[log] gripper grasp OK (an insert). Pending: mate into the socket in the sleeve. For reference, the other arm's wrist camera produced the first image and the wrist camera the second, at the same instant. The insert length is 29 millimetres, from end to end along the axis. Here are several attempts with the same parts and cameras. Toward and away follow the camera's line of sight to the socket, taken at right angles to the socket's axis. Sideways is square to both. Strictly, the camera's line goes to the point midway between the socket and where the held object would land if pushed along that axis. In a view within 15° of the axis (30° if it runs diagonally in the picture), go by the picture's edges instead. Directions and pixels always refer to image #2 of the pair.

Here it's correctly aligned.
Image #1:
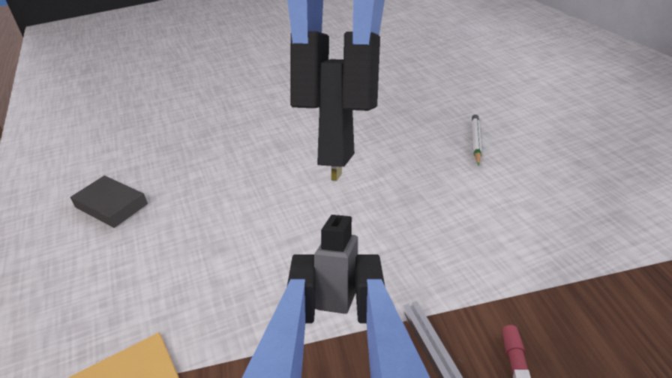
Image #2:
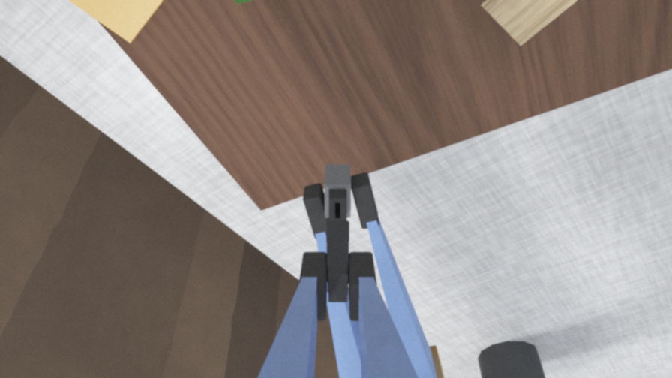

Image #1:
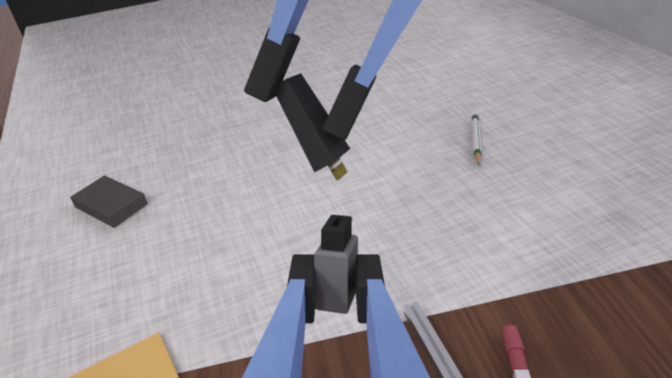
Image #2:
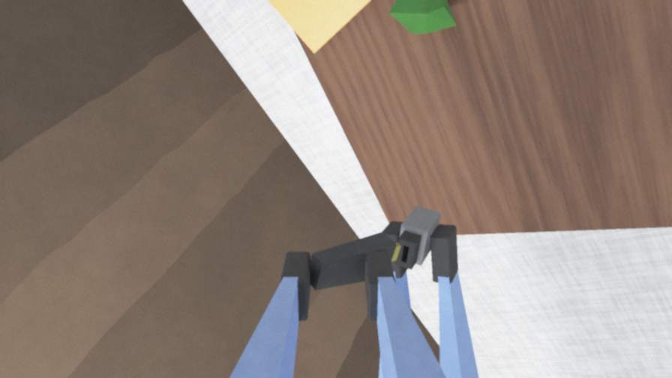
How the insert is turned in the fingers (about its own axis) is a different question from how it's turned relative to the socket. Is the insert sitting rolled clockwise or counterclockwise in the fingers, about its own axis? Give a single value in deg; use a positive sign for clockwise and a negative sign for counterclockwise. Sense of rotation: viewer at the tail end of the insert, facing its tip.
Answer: +21
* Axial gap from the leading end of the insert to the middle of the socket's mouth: 10.5 mm

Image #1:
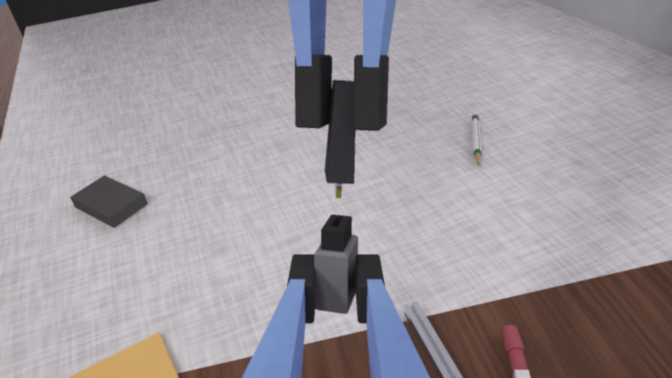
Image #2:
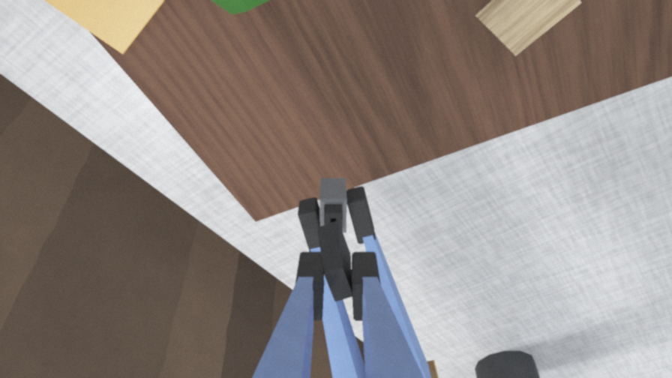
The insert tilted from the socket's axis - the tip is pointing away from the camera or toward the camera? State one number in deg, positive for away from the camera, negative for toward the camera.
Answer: +4
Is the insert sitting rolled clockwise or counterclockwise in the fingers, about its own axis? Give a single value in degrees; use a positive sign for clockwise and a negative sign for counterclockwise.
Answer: -18
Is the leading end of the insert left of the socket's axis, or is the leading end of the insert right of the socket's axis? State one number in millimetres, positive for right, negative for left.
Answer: 0.0
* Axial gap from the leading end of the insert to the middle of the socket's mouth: 7.1 mm
